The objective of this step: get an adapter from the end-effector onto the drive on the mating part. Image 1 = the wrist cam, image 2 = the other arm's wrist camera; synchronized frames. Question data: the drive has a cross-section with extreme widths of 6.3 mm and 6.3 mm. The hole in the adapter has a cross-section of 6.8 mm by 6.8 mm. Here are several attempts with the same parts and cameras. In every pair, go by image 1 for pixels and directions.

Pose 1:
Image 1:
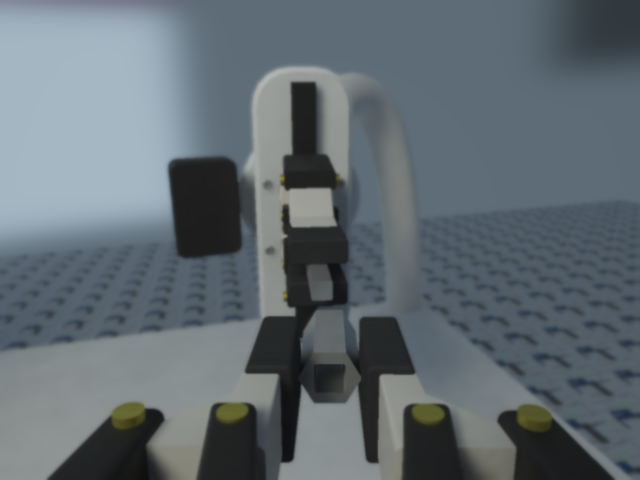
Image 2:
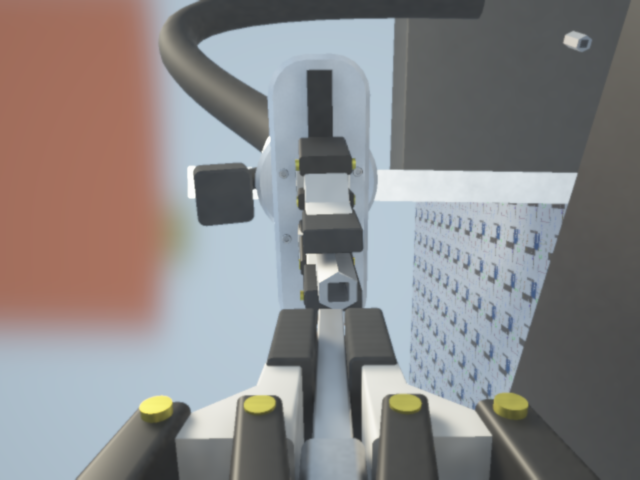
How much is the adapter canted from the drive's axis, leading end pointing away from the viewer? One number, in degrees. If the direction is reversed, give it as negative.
5
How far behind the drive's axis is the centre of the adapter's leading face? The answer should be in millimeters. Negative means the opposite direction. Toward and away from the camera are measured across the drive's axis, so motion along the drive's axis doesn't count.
2.4
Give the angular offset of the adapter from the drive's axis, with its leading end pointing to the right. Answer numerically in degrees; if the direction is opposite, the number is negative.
5
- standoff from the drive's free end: 21.9 mm

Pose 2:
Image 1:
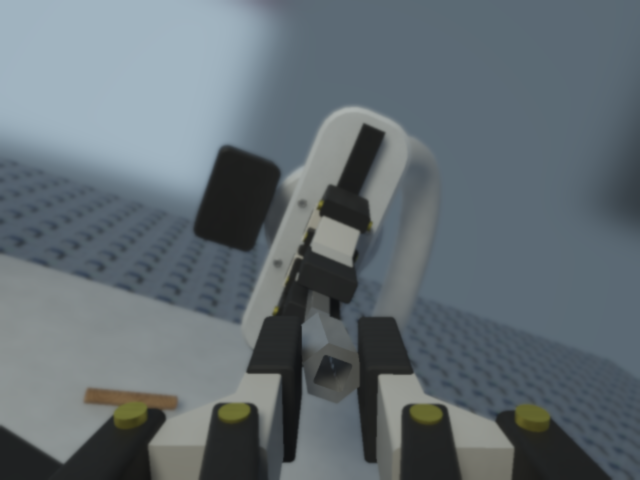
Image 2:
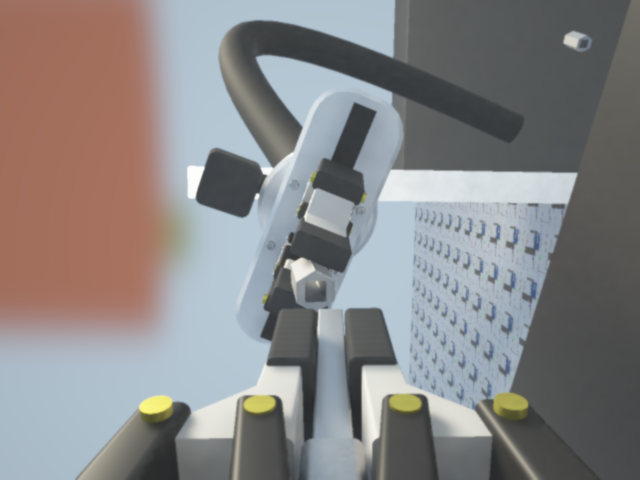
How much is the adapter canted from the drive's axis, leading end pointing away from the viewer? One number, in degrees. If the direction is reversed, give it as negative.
7
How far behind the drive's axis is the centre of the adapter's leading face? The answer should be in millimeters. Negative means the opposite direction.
-4.3
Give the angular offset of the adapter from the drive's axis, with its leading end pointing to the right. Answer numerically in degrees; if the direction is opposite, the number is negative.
-6
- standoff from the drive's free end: 22.5 mm

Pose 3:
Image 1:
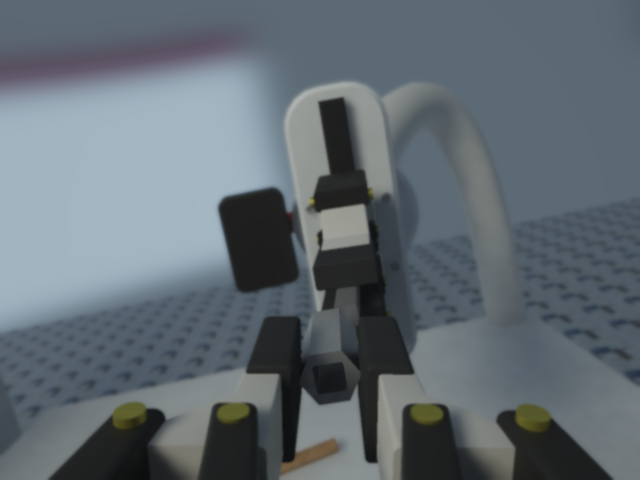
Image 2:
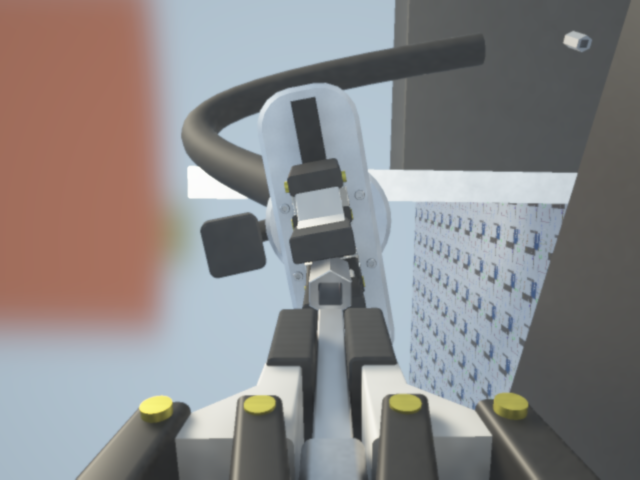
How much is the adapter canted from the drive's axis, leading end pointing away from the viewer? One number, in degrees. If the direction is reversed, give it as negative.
1
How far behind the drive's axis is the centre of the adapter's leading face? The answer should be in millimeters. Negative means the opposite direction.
1.1
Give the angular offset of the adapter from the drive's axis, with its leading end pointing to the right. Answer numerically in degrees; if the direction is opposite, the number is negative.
-4
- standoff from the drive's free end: 8.5 mm

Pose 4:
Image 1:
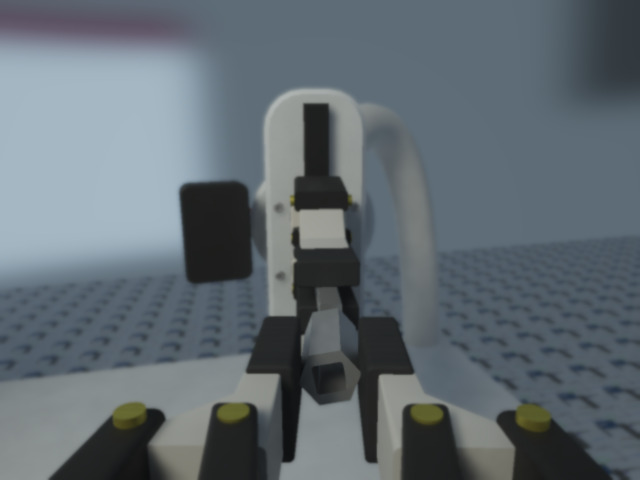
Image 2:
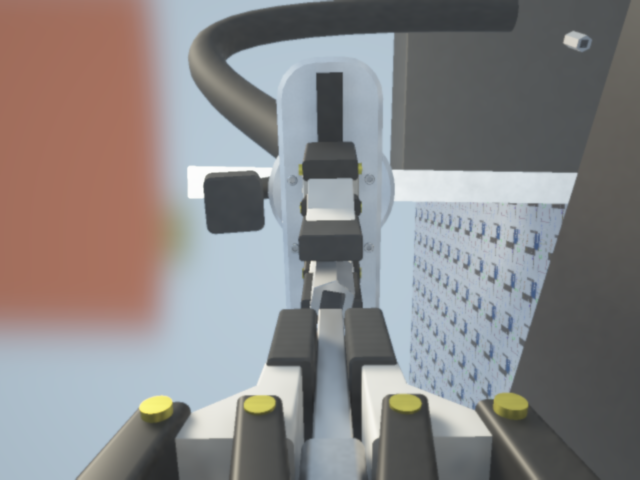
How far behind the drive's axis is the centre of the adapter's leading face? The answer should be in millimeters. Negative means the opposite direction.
0.3
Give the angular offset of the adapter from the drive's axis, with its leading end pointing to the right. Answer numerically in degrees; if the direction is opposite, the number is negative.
4
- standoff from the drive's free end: 10.5 mm

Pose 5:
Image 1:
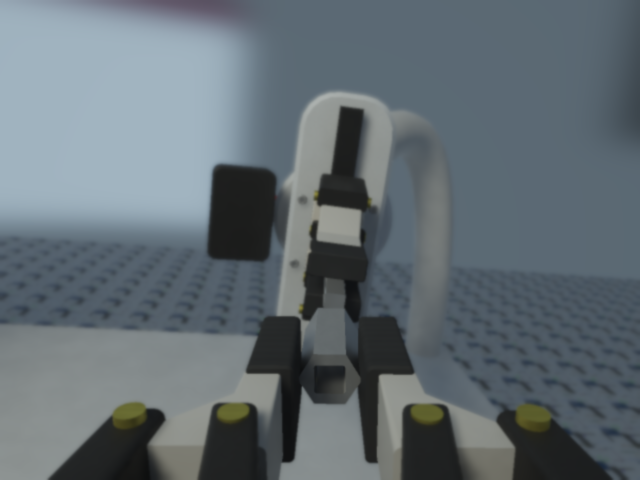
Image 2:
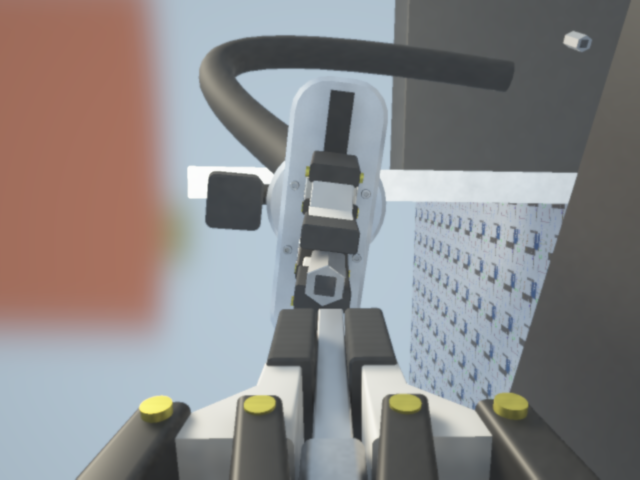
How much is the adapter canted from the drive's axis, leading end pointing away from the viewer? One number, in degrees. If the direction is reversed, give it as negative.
-2
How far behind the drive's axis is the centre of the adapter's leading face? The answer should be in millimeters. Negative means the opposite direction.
-1.8
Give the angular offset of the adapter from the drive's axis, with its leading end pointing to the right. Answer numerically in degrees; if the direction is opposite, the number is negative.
1
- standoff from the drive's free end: 24.2 mm
